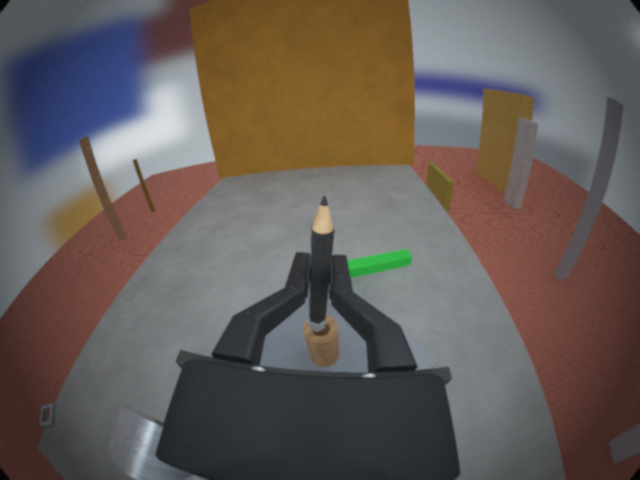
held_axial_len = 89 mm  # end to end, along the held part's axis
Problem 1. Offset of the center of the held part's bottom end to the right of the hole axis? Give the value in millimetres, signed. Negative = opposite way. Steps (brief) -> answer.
Leading end at x=316, y=325, hole at x=320, y=328
Gap along the axis ≈ 8.1 mm
Pushed straight in, it lands at x=317, y=331
Its miss has a component of 3.3 px left
Scale that way ≈ 1.49 px/mm
Offset = 3.3 / 1.49 = 2.2 mm
Answer: -2.2
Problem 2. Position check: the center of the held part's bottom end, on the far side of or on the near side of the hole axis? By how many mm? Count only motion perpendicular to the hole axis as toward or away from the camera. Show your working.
Leading end at x=316, y=325, hole at x=320, y=328
Gap along the axis ≈ 8.1 mm
Pushed straight in, it lands at x=317, y=331
Its miss has a component of 3.4 px to the near side
Scale that way ≈ 1.2 px/mm
Offset = 3.4 / 1.2 = 2.8 mm
Answer: Near side, 2.8 mm
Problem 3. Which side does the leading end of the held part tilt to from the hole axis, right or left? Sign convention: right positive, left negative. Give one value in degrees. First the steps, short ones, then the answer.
Leading end at x=316, y=325
50 mm back along its center line: x=320, y=268
If it were straight, that would be at x=306, y=267
The difference has a component of 13.2 px right
At about 2.0 px/mm, that's 13.2 / 2.0 = 6.6 mm
Its rear end leans asin(6.6 / 50) = 8° that way, so its leading end points left
Answer: -8
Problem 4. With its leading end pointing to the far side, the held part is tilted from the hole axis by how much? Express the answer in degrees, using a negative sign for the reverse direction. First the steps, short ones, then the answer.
If it were straight, the held part would be seen about 36° from end-on
It's seen about 34° from end-on
Its rear end leans 36 - 34 = 2° to the near side, so its leading end points to the far side
Answer: 2
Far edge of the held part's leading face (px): x=315, y=319
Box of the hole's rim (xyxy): [312, 321, 329, 335]
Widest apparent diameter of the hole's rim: 17 px
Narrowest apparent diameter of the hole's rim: 14 px
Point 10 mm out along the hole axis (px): x=319, y=319
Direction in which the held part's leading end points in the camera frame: [-0.04, 0.81, 0.58]
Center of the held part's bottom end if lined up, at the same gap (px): x=319, y=321
